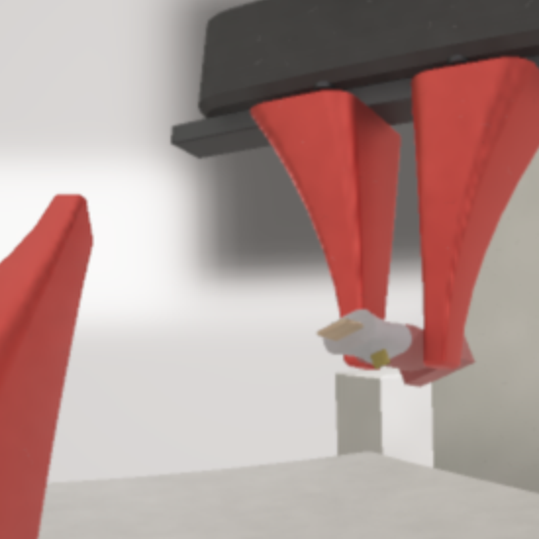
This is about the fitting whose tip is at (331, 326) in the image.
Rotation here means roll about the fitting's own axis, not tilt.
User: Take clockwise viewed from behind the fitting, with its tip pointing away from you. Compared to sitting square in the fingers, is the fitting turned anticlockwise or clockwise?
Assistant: clockwise
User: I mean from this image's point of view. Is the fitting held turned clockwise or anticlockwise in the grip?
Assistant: anticlockwise
